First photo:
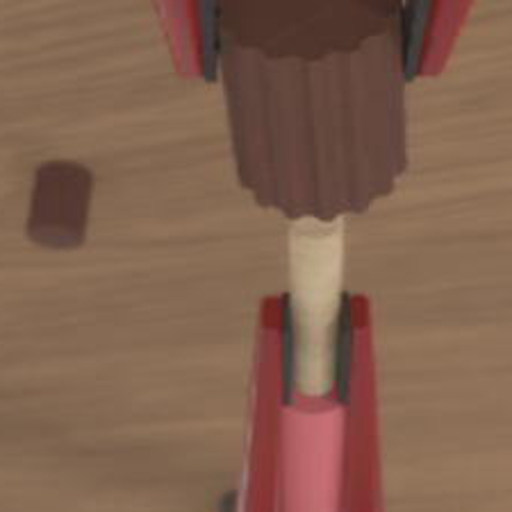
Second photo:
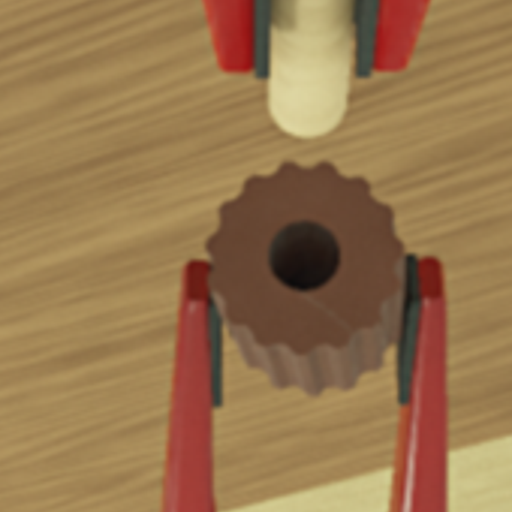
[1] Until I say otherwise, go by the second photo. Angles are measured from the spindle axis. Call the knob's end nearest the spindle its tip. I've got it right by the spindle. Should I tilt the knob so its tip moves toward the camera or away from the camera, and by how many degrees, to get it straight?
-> Tip away from the camera, 7°
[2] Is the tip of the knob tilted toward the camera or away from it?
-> toward
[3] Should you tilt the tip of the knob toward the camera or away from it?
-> away
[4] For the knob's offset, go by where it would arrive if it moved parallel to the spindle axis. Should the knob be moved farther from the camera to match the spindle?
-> Yes
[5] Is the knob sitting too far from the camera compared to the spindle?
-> No
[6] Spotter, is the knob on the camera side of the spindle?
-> Yes
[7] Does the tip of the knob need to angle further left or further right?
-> Further right
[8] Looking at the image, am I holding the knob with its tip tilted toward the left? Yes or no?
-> Yes
